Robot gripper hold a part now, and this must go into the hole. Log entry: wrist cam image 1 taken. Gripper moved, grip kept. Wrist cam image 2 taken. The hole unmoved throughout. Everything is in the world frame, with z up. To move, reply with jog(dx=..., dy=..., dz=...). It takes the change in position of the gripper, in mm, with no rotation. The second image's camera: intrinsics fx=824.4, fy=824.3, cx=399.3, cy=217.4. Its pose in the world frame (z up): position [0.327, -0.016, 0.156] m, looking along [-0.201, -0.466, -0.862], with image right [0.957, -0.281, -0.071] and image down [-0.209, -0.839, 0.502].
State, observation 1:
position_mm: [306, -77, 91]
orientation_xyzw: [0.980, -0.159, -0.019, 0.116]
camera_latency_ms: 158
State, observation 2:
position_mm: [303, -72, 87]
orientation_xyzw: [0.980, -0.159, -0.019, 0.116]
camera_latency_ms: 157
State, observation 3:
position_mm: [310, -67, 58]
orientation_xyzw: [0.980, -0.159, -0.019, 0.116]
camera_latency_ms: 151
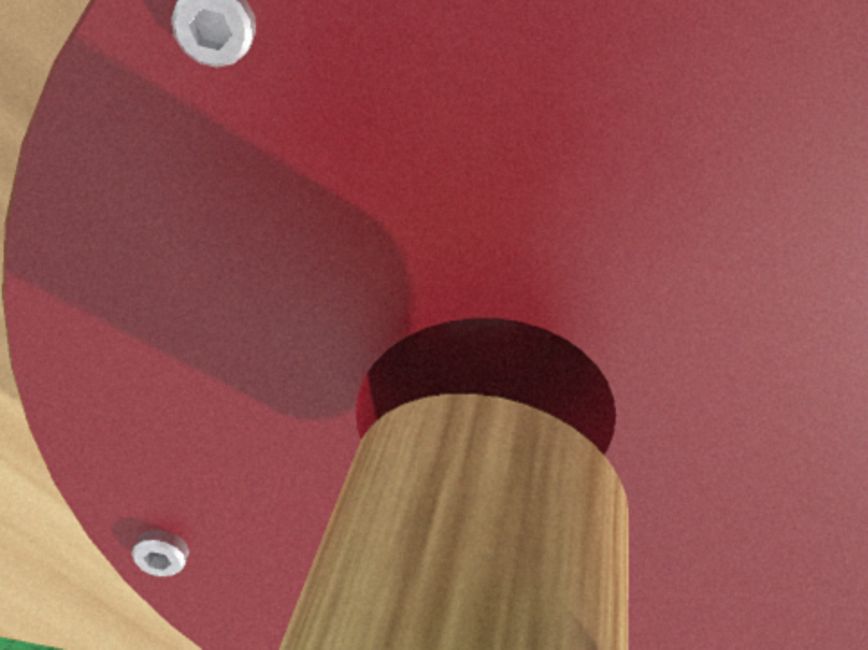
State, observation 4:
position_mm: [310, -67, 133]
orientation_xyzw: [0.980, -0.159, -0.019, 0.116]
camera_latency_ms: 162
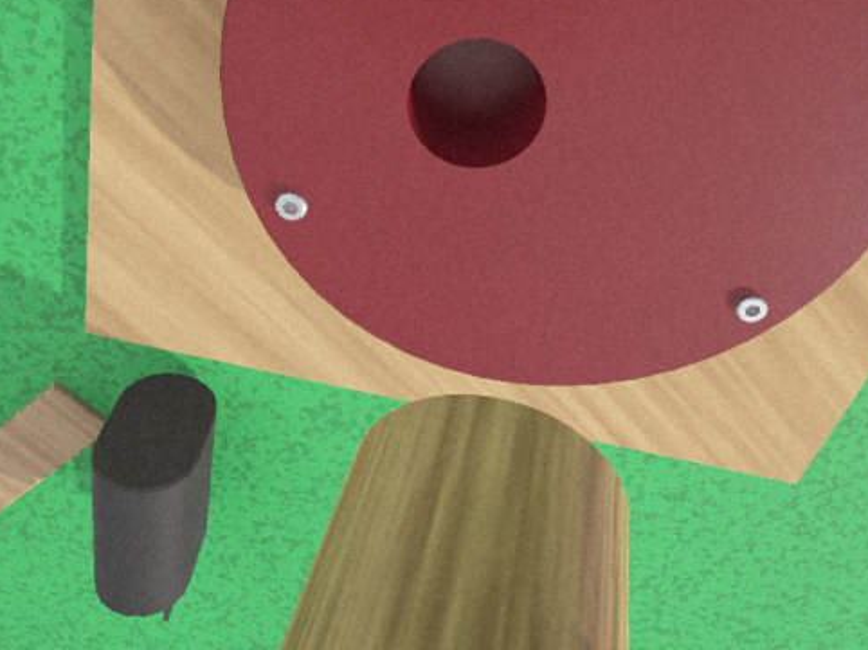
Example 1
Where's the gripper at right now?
[310, -67, 133]
